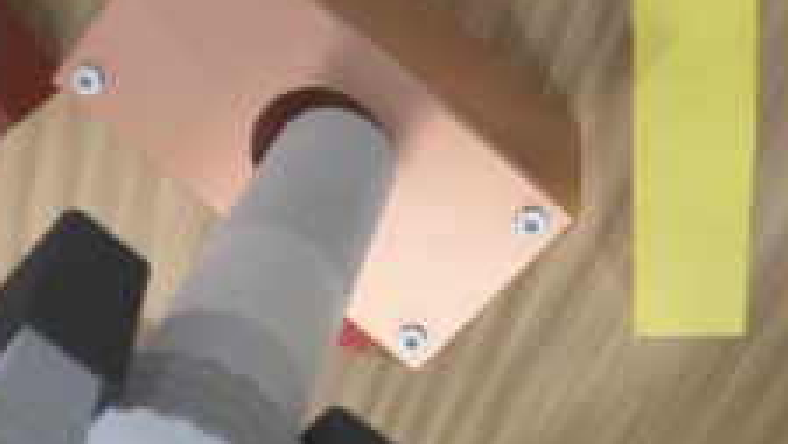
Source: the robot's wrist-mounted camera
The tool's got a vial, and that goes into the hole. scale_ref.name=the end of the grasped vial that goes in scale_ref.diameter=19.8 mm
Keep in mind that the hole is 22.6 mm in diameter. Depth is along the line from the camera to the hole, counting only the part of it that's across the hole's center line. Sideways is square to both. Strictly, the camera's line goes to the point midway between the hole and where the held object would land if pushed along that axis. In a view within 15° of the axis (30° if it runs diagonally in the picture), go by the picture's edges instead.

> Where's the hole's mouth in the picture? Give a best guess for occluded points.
x=318, y=153
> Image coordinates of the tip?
x=334, y=165
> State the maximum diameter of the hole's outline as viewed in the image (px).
141
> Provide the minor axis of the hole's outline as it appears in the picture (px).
126
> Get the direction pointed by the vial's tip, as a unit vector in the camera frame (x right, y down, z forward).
[0.17, -0.39, 0.91]
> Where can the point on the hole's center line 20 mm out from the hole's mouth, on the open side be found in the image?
x=289, y=204
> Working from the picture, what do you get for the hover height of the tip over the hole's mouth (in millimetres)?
2.6
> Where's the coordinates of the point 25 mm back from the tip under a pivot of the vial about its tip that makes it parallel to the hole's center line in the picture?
x=299, y=233
